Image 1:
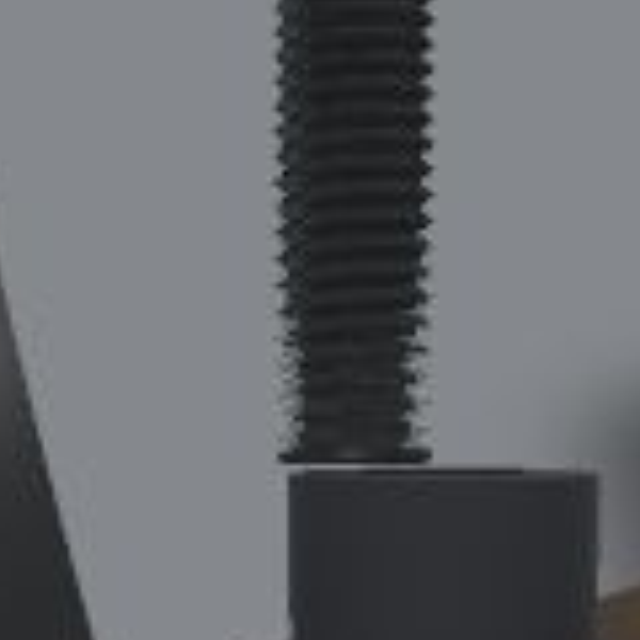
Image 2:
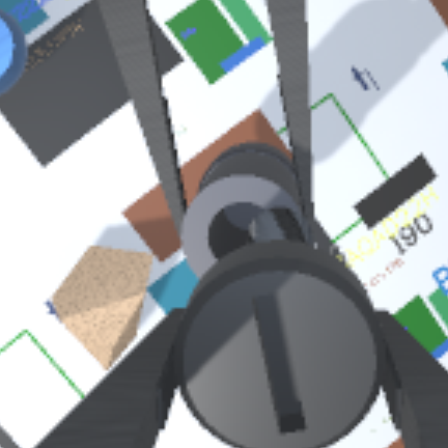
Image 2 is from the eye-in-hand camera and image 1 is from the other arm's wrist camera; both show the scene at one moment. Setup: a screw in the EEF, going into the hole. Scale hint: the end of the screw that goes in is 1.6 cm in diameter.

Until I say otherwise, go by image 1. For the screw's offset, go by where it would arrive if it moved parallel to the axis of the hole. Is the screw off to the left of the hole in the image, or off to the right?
It's off to the left.
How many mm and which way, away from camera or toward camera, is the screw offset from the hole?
1.9 mm away from the camera.
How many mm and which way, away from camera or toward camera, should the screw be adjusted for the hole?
1.9 mm toward the camera.
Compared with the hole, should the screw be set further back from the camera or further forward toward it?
Further forward
